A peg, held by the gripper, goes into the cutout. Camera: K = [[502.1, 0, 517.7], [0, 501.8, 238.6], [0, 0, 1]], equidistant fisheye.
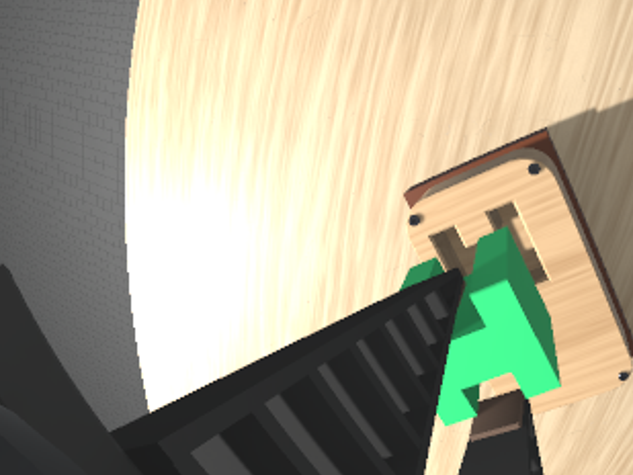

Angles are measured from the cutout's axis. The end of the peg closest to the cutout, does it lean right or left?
It leans left.
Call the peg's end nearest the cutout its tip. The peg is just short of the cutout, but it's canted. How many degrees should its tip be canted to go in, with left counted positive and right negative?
-4°
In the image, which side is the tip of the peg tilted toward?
Left
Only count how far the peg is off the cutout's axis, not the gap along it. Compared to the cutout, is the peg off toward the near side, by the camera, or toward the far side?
Toward the near side, 2.2 mm.
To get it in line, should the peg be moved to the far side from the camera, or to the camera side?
To the far side from the camera, 2.2 mm.
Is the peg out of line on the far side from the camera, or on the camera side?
On the camera side, 2.2 mm.
